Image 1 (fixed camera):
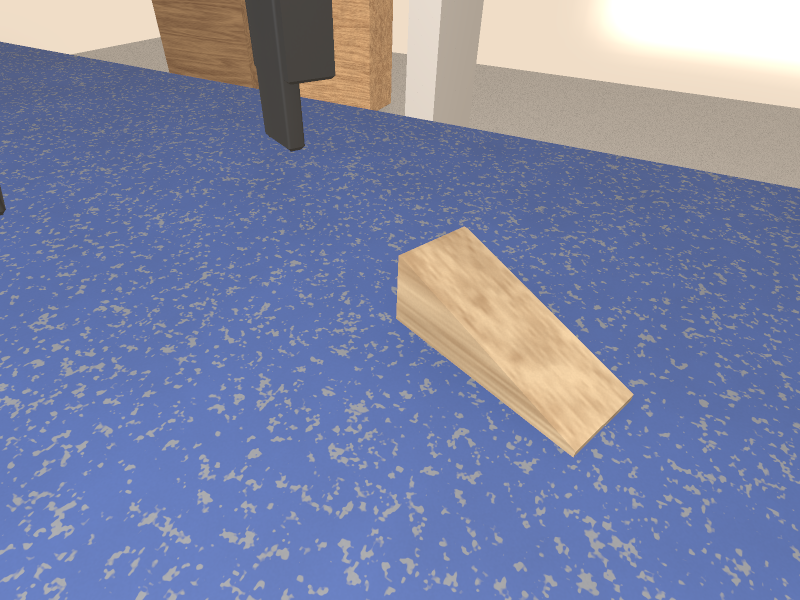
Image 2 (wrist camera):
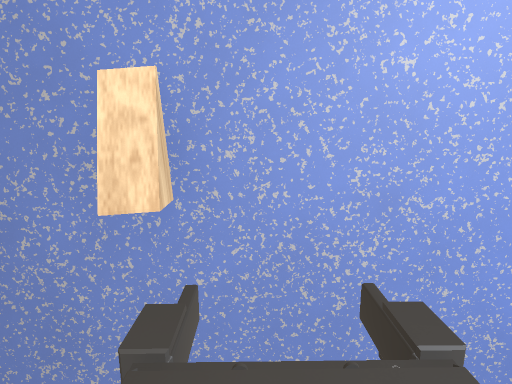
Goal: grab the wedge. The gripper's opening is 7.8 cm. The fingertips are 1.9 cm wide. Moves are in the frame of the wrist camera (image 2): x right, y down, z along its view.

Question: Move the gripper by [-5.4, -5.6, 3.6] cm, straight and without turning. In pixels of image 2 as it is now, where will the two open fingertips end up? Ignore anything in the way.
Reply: [120, 187] and [250, 186]

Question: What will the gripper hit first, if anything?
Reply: The wedge

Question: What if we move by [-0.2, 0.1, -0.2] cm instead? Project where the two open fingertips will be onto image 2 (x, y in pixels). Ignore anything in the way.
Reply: [195, 304] and [356, 302]

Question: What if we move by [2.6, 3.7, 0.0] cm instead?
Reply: [252, 377] and [412, 375]

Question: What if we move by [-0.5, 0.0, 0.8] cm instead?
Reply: [192, 295] and [344, 294]
